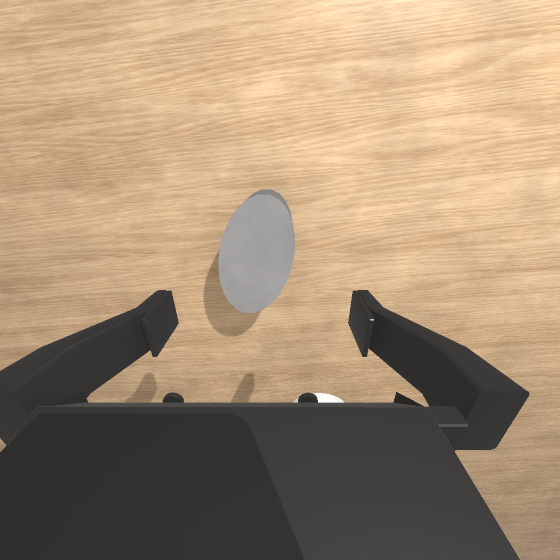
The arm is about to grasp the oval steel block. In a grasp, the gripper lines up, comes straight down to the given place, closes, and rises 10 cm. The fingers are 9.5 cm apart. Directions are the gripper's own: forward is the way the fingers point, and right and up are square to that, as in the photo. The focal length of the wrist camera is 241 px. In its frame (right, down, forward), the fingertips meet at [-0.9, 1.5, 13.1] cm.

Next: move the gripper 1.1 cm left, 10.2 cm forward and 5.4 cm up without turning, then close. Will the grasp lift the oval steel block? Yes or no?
No

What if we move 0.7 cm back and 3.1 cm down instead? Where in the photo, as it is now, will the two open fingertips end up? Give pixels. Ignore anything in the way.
[181, 358] and [346, 358]

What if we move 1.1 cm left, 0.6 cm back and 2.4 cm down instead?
[159, 349] and [327, 349]
